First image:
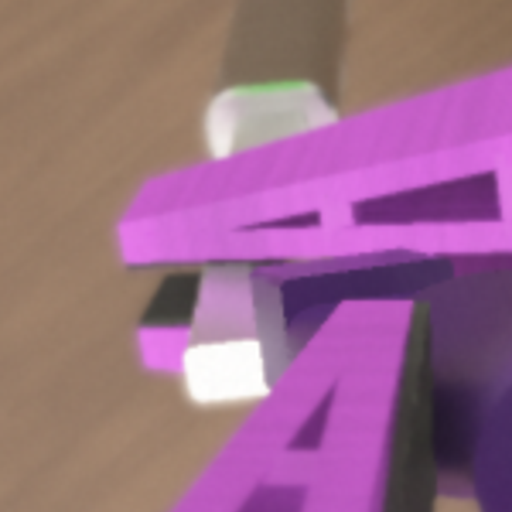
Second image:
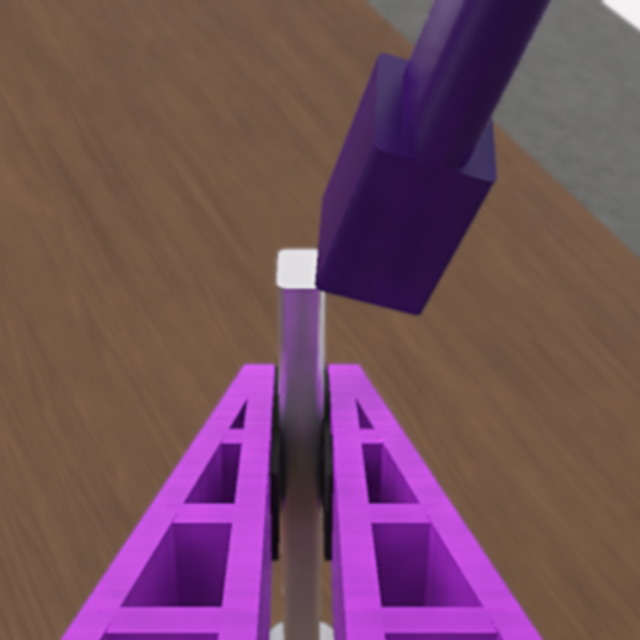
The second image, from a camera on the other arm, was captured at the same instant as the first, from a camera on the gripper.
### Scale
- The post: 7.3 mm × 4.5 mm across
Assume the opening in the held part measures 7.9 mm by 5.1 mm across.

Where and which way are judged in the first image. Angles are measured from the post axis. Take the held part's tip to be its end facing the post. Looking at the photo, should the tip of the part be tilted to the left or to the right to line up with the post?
To the right.
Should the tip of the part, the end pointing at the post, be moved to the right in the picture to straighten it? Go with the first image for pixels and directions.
Yes
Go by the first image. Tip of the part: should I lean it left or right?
Right.
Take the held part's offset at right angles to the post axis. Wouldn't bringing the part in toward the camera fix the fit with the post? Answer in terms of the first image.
No
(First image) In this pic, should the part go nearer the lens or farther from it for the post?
Farther
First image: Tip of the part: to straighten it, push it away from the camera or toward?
Toward
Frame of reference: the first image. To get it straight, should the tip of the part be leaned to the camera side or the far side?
Lean it 20° to the camera side.
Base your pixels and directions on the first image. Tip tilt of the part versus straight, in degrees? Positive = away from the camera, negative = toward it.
+20°
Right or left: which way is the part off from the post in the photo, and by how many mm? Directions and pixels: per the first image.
Right, 7.2 mm
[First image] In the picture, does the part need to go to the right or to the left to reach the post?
It needs to go to the left.
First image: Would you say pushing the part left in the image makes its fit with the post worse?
No
